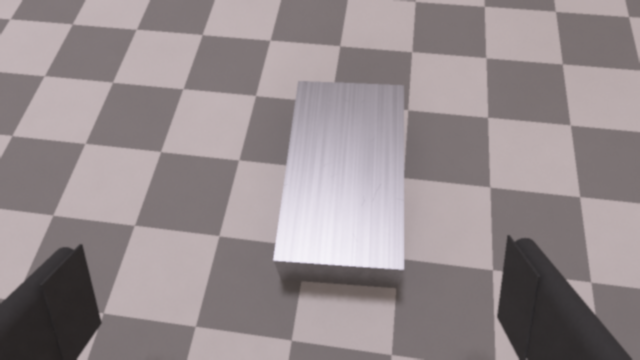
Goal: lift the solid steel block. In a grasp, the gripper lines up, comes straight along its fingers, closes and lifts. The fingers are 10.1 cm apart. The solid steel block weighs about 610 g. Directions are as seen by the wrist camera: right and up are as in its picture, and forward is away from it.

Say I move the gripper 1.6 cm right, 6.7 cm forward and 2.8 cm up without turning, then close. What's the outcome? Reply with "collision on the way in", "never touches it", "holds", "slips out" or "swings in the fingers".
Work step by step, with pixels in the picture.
Open fingertips: [214, 175] and [475, 169]
Their height above the table: 1.6 cm
Way in: clear.
The fingers overlap it by 2.5 cm from their tips.
Width at the pads: 4.5 cm
Once gripped, the pads press on it about 5° from head-on.
Weight: about 610 g
Center of mass: [344, 178]
The pads can hold that.
Answer: holds

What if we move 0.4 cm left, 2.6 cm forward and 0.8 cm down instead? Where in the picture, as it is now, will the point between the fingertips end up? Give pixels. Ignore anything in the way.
[287, 290]

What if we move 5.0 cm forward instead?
[302, 250]

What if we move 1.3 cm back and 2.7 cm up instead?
[291, 170]

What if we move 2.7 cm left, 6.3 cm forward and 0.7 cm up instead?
[233, 226]

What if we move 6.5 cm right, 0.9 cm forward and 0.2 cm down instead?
[541, 281]

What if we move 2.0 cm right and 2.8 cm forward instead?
[365, 261]

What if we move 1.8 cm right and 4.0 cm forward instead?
[354, 256]
